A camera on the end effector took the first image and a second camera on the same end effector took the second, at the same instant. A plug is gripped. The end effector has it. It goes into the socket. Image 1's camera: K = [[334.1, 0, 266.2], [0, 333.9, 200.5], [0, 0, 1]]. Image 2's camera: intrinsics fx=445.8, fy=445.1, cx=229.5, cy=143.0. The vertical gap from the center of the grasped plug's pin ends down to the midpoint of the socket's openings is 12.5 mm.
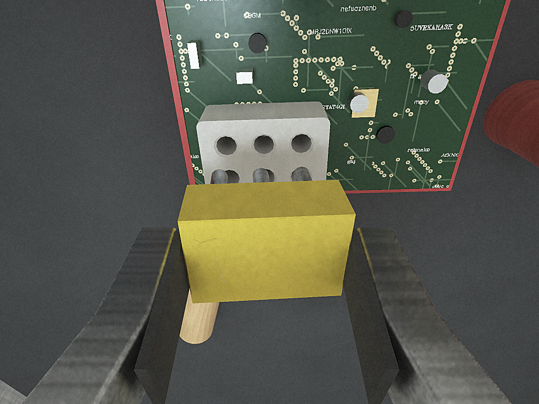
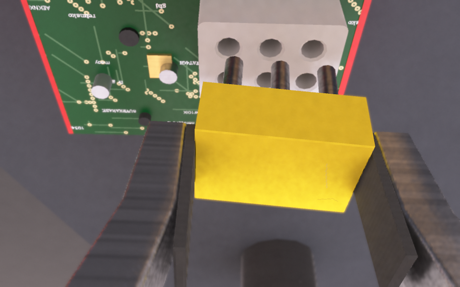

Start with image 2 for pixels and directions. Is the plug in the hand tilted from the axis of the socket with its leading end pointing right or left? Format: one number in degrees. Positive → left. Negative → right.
-4
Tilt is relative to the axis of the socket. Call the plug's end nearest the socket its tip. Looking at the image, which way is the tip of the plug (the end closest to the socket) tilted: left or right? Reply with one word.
right
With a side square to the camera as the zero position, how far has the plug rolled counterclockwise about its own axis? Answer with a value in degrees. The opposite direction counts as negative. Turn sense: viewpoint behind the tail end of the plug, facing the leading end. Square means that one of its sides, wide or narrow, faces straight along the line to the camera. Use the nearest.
-8
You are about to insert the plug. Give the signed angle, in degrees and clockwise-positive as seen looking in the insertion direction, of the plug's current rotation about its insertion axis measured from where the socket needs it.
+2°
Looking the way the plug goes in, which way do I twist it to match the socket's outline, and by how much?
Counterclockwise, 2°
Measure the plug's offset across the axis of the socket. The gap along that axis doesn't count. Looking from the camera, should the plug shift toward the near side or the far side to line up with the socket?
Far side
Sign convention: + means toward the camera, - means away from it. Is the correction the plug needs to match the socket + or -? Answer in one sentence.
The correction is -.
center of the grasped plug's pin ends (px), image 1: (260, 192)
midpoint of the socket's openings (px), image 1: (264, 162)
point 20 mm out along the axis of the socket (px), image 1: (263, 194)
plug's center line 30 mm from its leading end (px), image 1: (267, 261)
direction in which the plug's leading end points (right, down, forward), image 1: [-0.07, -0.54, 0.84]
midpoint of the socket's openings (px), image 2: (268, 66)
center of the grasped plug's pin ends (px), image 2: (277, 85)
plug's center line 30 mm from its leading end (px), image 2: (276, 173)
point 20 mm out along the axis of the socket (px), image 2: (273, 114)
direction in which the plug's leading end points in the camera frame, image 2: [0.07, -0.75, 0.66]
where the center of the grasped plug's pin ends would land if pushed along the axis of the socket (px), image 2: (274, 56)
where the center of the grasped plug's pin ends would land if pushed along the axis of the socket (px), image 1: (261, 172)
